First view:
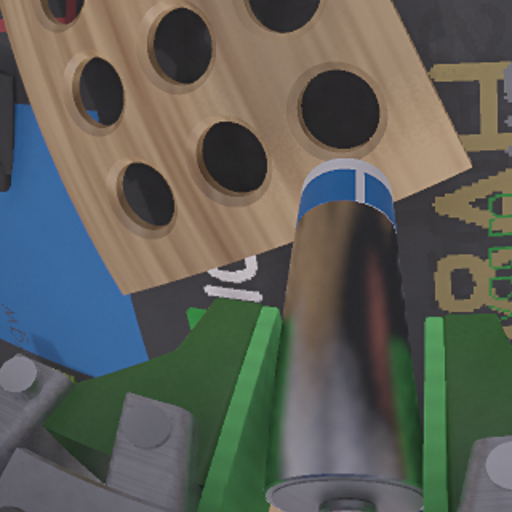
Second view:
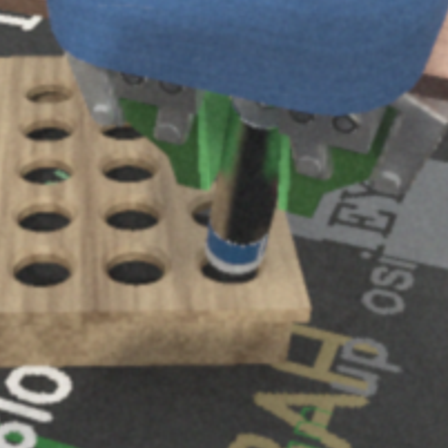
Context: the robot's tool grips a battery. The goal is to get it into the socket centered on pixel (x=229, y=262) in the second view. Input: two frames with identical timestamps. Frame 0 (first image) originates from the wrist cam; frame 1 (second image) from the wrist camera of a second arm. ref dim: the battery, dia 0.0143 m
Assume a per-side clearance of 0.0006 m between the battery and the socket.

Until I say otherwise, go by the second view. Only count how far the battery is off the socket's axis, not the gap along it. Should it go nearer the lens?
No
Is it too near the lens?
Yes
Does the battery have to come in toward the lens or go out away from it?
out
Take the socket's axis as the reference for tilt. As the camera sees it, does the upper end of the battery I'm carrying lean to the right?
Yes
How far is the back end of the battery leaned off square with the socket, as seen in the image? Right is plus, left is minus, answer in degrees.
4°
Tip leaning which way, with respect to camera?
Away from the camera.
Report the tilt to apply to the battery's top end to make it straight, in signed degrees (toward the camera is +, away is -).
-17°
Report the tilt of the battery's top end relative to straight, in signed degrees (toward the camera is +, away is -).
+17°
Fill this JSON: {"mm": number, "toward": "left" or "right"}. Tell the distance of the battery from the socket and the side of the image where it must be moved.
{"mm": 0.8, "toward": "left"}
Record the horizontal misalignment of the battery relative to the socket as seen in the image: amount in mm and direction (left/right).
0.8 mm right
